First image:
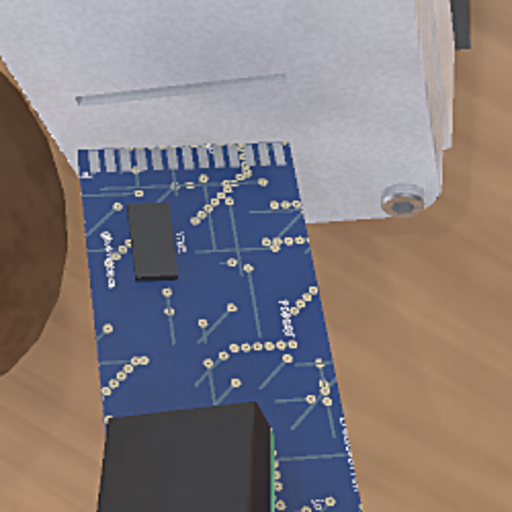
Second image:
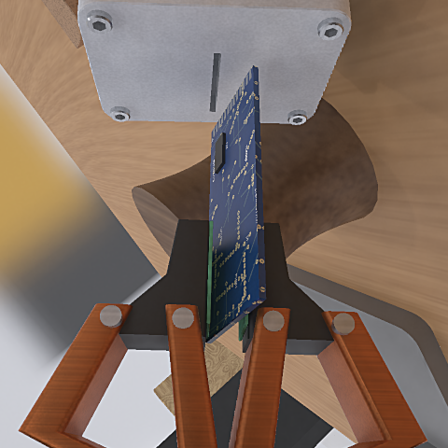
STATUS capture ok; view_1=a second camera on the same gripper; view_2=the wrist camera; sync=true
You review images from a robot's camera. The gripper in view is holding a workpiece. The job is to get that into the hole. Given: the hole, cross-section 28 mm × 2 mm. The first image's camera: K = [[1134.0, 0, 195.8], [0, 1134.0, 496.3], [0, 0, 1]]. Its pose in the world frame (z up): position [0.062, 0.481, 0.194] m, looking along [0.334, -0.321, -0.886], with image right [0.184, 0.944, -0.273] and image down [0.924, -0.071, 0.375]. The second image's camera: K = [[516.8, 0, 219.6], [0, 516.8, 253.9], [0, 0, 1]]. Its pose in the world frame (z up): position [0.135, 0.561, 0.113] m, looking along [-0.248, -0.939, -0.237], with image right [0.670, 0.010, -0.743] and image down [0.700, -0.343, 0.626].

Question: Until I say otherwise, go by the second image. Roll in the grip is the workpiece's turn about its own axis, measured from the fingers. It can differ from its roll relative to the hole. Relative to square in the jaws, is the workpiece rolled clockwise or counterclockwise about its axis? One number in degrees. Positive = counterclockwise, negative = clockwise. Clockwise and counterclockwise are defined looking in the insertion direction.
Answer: -22
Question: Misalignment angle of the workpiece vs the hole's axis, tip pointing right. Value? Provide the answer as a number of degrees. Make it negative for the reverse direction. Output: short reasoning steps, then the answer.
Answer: Tip at x=233, y=101
50 mm back along its center line: x=233, y=249
If it were straight, that would be at x=237, y=267
The difference has a component of 5.1 px left
At about 3.99 px/mm, that's 5.1 / 3.99 = 1.3 mm
Its tail end leans asin(1.3 / 50) = 1° that way, so its tip points right
So: 1
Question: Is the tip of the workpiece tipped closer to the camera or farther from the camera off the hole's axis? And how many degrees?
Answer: 14° farther
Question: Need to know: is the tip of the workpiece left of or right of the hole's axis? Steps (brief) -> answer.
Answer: Tip at x=233, y=101, hole at x=214, y=85
Gap along the axis ≈ 4.9 mm
Pushed straight in, it lands at x=232, y=86
Its miss has a component of 17.9 px right
Scale that way ≈ 3.43 px/mm
Offset = 17.9 / 3.43 = 5.2 mm
So: Right
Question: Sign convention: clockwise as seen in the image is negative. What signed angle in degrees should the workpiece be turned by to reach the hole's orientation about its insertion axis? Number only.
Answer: 21
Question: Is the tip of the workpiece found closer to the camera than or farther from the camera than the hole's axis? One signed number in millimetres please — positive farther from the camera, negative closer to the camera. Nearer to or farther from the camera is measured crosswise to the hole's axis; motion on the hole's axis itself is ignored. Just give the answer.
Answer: 0.8
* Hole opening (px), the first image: x=178, y=90
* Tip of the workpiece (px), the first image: x=183, y=148
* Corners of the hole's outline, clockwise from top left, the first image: x=74, y=97, x=284, y=73, x=288, y=83, x=79, y=106
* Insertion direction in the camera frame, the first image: [0.09, -0.95, 0.31]
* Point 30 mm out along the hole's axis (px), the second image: x=216, y=179
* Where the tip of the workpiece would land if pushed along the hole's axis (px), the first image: x=187, y=116
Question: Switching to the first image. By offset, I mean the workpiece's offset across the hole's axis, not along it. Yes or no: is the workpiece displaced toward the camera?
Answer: No
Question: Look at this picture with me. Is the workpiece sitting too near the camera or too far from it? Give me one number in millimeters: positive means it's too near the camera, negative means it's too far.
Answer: -5.1 mm
